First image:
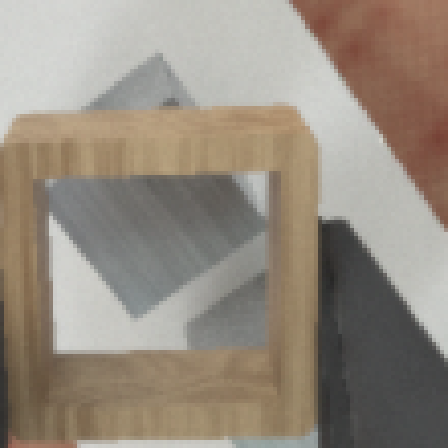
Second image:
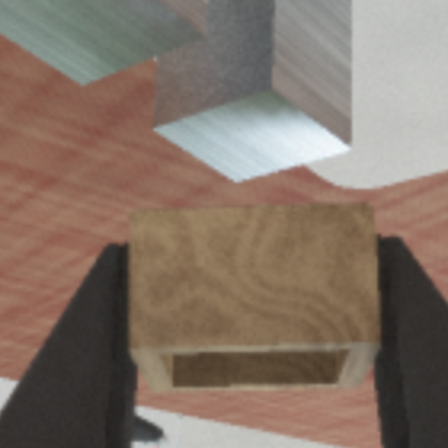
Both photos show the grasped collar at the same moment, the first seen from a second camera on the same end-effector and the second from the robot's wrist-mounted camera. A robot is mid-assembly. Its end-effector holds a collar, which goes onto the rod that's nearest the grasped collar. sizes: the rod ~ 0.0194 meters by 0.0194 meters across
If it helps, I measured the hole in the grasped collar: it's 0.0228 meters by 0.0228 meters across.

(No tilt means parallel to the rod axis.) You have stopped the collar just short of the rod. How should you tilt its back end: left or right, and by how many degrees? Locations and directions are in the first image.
Right, 2°

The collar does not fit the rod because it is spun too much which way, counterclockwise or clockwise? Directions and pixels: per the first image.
clockwise

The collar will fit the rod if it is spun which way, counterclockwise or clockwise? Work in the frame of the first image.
counterclockwise

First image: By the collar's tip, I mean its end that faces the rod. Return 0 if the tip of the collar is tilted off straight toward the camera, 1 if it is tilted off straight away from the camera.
1

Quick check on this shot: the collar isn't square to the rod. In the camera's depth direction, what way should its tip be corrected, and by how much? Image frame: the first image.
Toward the camera, 5°
